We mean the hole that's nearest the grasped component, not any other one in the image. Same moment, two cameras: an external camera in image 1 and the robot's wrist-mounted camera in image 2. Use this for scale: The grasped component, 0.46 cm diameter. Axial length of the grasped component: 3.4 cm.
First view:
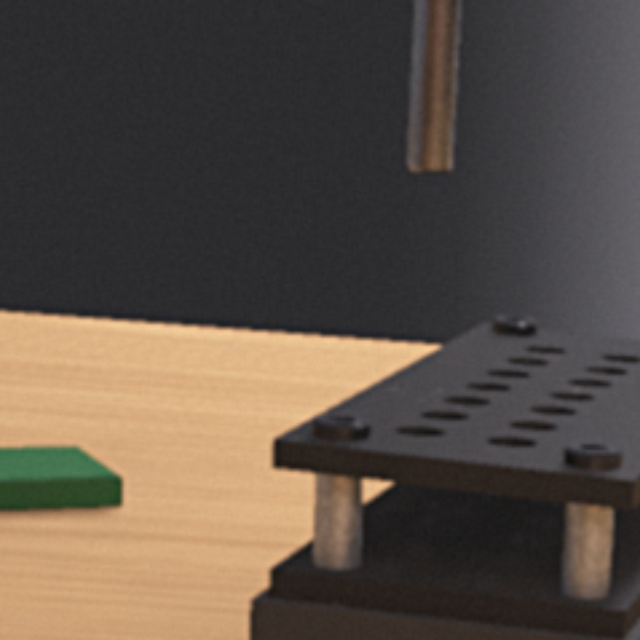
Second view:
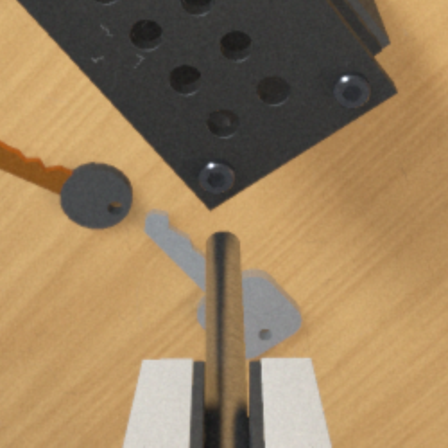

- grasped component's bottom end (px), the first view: [429, 169]
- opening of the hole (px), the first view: [419, 431]
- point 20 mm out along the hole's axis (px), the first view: [427, 243]
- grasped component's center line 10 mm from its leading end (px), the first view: [434, 71]
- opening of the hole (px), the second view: [223, 123]
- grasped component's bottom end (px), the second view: [222, 243]
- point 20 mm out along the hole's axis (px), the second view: [223, 205]
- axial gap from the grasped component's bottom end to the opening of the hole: 27.6 mm
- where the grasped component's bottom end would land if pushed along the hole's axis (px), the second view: [222, 124]
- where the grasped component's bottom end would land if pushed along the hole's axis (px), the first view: [417, 430]
